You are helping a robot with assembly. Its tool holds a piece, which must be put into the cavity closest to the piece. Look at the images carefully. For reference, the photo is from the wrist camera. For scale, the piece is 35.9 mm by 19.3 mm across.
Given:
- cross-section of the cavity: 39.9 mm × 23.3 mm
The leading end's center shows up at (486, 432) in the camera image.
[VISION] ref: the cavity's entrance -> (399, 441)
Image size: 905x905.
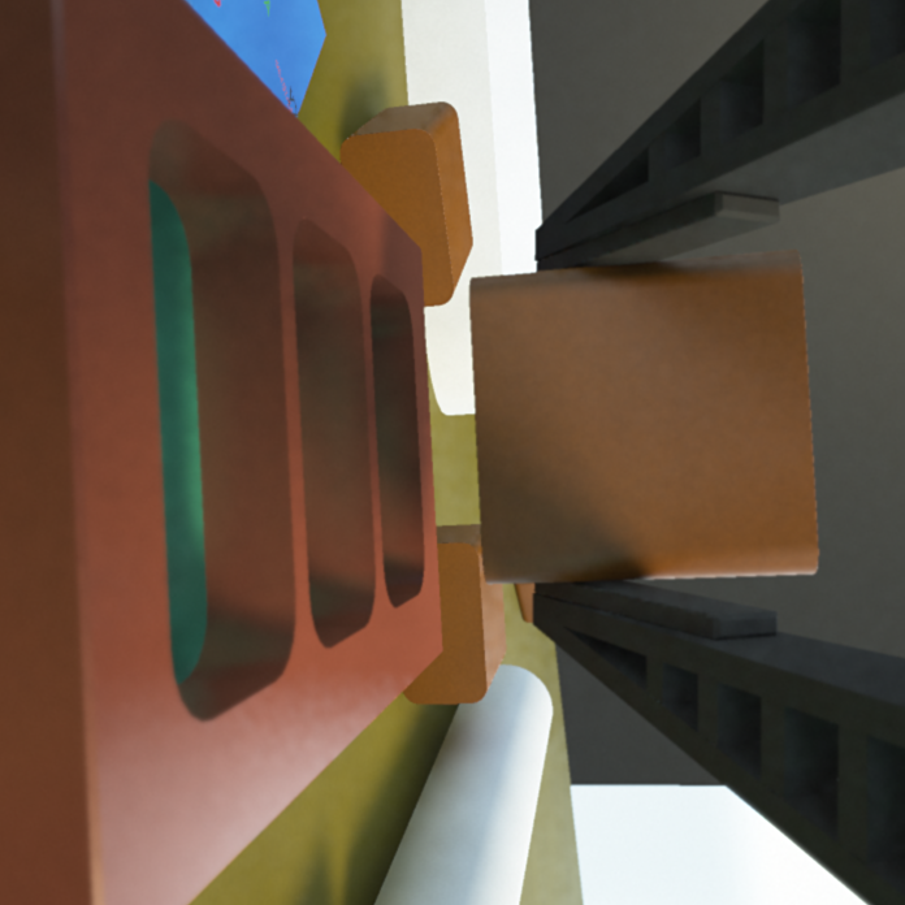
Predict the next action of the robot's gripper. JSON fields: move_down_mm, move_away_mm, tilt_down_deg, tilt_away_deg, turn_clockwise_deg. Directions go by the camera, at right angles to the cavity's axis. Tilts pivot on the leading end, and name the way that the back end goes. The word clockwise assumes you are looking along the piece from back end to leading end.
{"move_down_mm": 0.5, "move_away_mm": 0.7, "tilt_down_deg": 0, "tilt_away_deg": 0, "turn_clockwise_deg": 0}
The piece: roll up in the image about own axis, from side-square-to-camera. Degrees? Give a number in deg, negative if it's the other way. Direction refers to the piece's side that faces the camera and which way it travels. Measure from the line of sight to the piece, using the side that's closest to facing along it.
2
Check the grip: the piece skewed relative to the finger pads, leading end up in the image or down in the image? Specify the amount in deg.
3 degrees down
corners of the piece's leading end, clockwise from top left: (467, 271), (489, 299), (504, 570), (483, 588)
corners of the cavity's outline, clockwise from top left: (367, 264), (411, 298), (426, 589), (385, 614)
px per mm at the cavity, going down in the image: 8.0
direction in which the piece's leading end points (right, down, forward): [-0.98, 0.05, 0.17]
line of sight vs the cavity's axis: 77 degrees
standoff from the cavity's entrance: 11 mm
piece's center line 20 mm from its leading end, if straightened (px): (652, 422)
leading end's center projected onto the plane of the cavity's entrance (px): (398, 437)
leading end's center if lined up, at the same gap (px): (487, 436)
